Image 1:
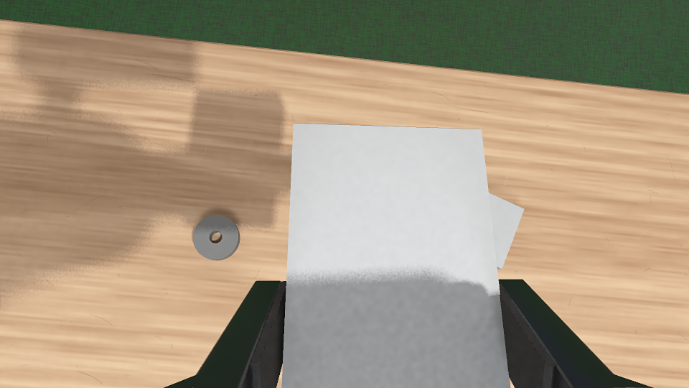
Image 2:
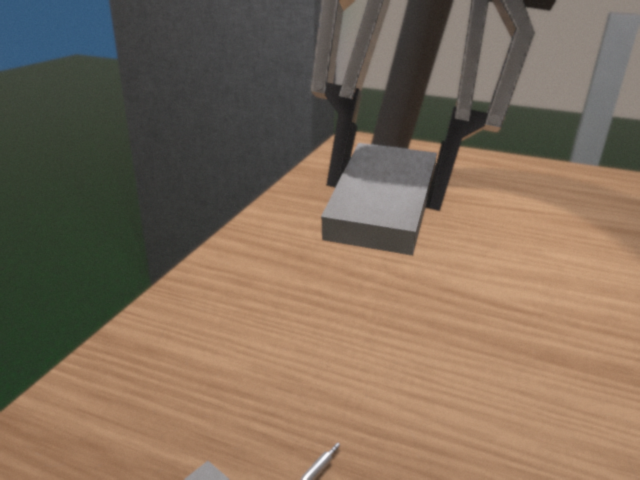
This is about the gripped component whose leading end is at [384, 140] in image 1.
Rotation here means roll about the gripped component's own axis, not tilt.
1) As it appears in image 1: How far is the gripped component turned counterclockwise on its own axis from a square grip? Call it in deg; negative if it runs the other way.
-5
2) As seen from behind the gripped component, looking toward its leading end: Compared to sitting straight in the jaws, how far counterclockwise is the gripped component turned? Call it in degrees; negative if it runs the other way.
-5
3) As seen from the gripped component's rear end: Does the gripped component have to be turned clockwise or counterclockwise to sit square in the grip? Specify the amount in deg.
5° counterclockwise
